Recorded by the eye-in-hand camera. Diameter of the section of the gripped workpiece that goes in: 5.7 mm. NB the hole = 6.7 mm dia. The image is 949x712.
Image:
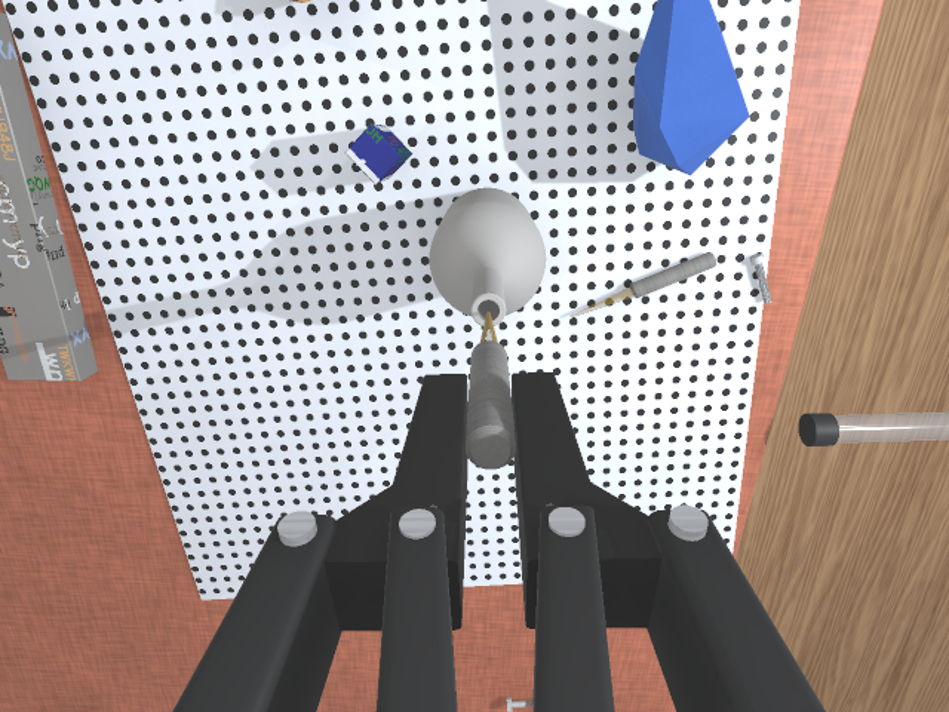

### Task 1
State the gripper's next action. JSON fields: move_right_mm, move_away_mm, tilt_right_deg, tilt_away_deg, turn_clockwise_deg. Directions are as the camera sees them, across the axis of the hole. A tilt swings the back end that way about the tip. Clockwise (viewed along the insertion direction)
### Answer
{"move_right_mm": 0.1, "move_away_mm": -0.1, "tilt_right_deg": 0, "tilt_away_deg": 0, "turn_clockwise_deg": 0}
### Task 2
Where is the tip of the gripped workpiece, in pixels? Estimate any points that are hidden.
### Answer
(488, 313)
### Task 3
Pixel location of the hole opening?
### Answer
(488, 310)
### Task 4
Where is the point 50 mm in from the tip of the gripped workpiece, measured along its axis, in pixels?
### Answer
(489, 381)
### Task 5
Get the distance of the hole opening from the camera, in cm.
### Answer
16.9 cm
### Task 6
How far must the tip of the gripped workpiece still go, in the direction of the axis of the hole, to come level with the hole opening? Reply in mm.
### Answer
2.2 mm
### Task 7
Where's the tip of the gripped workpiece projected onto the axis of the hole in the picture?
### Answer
(488, 312)
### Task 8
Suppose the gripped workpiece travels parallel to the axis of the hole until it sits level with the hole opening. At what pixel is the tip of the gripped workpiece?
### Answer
(488, 311)
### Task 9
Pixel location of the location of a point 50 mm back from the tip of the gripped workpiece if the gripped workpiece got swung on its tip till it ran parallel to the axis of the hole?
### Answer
(489, 381)
